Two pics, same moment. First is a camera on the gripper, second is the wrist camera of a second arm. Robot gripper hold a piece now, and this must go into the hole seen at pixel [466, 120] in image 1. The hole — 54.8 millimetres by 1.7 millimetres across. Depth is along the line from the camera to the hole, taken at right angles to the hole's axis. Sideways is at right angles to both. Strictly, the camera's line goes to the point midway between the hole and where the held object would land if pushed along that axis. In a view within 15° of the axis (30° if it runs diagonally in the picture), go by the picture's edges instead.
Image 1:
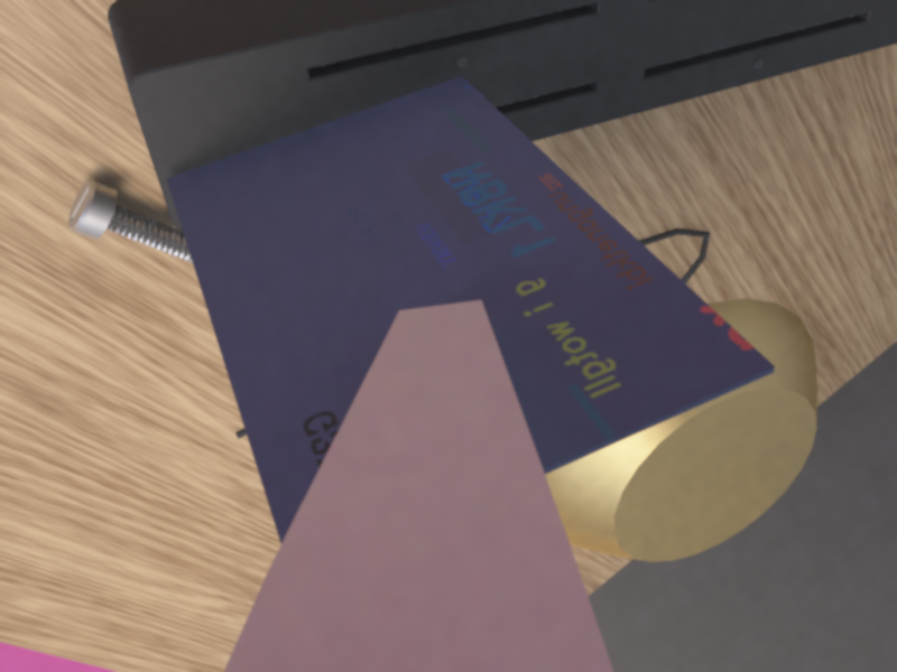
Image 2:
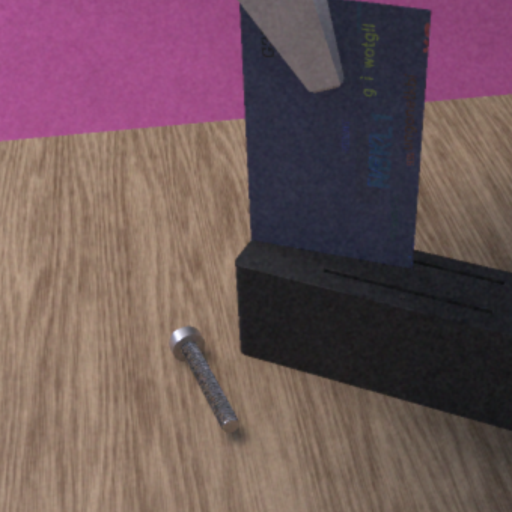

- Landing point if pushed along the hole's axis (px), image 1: (316, 123)
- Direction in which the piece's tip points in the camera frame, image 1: [-0.38, -0.58, 0.73]
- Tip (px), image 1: (318, 127)
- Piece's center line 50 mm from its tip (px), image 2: (331, 115)

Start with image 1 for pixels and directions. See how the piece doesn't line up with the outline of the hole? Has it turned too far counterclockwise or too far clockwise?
counterclockwise

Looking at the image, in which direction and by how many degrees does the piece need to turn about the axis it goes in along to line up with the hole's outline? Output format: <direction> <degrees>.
clockwise 6
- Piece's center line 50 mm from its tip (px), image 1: (421, 281)
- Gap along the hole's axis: 1.7 mm

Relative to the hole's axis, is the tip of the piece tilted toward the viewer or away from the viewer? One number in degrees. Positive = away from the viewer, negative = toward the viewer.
0
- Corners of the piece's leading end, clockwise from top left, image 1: (174, 175), (453, 78), (454, 83), (176, 179)
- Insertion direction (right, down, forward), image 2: [-0.01, 0.80, 0.60]
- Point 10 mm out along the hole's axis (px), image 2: (408, 264)
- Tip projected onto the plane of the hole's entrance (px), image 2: (330, 257)
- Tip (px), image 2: (330, 253)
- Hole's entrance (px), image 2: (406, 290)

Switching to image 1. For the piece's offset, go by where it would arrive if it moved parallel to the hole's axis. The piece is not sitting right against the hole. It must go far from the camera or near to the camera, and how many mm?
Far from the camera, by 19.5 mm.

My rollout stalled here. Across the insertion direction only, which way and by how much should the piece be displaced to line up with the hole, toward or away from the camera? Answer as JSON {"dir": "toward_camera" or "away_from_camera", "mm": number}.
{"dir": "away_from_camera", "mm": 19.5}
